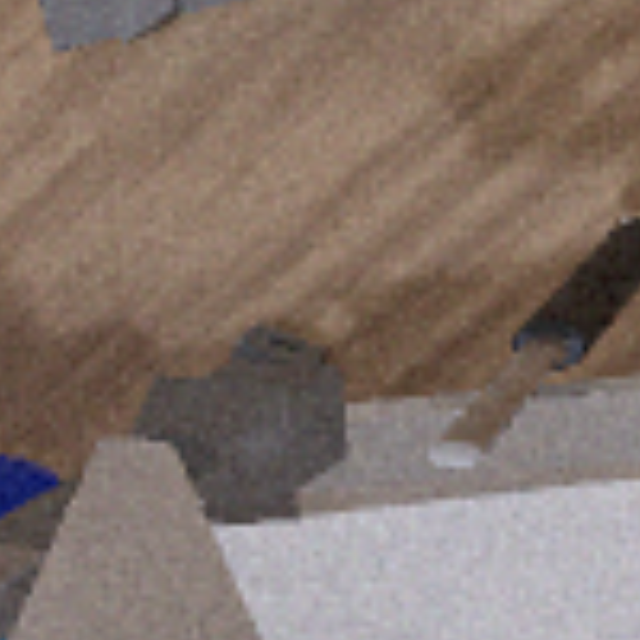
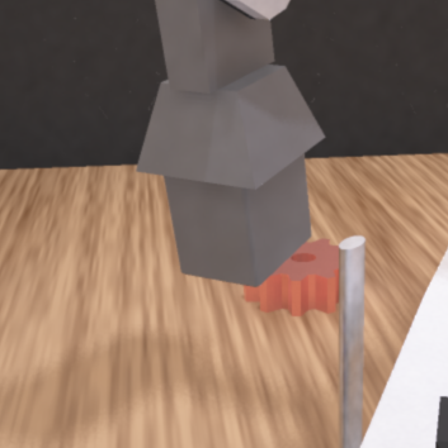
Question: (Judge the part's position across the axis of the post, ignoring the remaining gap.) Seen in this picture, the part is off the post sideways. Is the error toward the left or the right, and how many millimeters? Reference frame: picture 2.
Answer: Toward the left, 13.2 mm

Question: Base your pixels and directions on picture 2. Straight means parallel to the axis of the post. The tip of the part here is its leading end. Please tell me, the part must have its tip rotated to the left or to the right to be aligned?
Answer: To the left.

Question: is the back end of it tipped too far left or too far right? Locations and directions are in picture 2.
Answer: left

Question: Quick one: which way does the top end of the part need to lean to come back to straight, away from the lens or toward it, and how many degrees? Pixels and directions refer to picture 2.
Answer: Away from the lens, 8°

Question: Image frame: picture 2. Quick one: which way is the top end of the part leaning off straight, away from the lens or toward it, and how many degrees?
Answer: Toward the lens, 8°

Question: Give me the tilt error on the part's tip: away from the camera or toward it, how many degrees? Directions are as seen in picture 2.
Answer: Away from the camera, 8°

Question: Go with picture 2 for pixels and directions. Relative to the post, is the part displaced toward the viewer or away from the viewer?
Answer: Toward the viewer

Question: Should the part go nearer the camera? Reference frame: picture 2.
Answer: No

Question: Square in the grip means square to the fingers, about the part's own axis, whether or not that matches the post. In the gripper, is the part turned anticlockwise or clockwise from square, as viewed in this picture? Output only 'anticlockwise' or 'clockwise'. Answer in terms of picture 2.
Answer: anticlockwise
